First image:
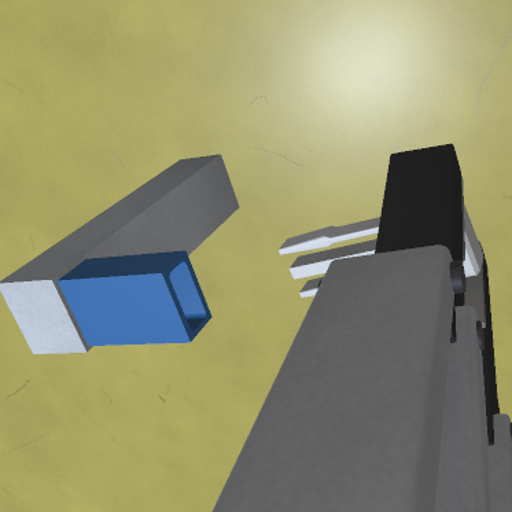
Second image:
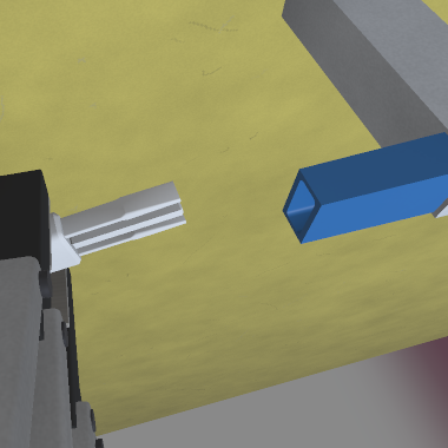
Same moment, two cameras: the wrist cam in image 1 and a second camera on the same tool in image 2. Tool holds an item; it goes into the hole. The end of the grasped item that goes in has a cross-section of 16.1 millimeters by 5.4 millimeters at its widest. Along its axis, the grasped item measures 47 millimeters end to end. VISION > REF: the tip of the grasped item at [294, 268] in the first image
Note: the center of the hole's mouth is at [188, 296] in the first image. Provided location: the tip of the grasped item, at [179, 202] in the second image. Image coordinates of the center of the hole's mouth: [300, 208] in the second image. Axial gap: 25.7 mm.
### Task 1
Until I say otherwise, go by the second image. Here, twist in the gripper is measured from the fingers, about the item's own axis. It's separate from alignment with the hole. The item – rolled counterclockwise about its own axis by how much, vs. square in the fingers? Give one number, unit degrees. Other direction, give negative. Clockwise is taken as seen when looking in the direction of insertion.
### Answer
-18

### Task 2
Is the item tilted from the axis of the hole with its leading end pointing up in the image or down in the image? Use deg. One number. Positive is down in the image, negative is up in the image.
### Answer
-3

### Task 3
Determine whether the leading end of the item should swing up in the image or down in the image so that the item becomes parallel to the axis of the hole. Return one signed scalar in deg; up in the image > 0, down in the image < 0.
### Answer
-3

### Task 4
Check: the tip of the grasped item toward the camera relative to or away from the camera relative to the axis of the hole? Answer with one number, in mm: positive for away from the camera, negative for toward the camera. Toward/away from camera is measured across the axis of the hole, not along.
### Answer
4.0

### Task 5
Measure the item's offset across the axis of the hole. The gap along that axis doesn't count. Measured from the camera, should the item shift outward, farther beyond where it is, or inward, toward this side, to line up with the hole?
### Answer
Inward

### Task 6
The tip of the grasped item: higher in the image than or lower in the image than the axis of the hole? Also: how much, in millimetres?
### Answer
higher, 8.3 mm

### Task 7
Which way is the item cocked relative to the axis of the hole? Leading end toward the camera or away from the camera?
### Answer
toward

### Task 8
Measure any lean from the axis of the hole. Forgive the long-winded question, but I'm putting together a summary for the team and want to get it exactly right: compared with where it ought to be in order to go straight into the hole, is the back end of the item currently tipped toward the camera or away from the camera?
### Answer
Away

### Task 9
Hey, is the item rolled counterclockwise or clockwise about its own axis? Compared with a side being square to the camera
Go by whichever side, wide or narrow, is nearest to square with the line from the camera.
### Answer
counterclockwise
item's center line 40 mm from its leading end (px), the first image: [439, 236]
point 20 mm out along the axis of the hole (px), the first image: [257, 292]
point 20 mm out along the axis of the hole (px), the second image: [216, 228]
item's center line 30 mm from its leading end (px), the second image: [69, 238]
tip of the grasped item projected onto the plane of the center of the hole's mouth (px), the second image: [281, 176]
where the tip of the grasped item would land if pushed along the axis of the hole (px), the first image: [208, 274]

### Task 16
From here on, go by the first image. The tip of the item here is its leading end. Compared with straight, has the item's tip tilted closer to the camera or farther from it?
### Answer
Farther from the camera.
